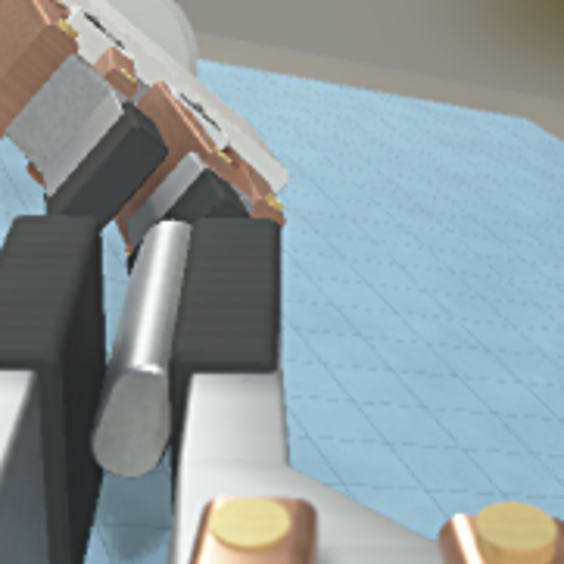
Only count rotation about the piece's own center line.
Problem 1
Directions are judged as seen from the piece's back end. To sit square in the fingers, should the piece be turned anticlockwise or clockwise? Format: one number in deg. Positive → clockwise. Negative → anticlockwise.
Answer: -20
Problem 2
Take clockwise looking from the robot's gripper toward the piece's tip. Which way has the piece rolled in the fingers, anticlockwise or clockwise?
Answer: Clockwise
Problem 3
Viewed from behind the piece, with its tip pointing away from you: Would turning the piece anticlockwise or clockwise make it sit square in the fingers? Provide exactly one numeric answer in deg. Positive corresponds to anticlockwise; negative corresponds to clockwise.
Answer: 20
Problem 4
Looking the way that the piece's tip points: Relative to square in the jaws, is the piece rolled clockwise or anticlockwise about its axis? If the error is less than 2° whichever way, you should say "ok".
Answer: Clockwise
